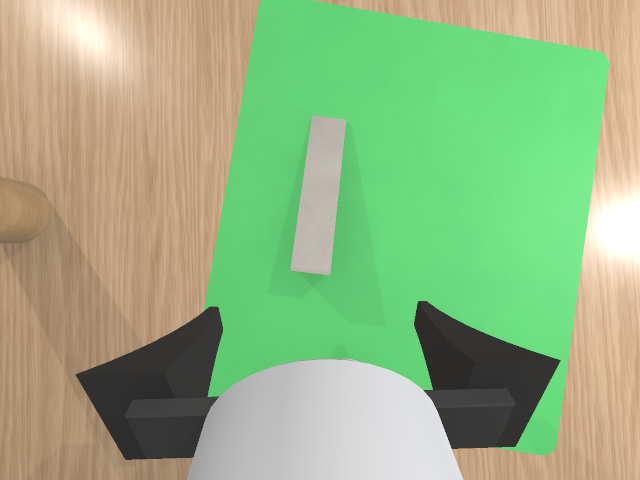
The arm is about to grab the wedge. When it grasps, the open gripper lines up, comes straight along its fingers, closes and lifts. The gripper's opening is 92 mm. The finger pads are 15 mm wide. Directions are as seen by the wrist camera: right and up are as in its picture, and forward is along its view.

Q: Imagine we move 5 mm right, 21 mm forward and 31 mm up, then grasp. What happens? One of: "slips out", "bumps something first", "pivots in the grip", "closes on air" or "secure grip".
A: closes on air

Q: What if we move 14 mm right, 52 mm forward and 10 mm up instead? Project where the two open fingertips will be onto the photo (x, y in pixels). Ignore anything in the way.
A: [268, 282] and [411, 278]

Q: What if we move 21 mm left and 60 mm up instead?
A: [176, 190] and [372, 186]

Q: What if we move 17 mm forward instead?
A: [231, 309] and [405, 305]

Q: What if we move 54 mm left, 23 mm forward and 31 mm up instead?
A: [136, 250] and [305, 246]

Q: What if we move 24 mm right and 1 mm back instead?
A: [270, 318] and [467, 313]

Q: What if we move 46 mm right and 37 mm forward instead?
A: [319, 301] and [473, 297]
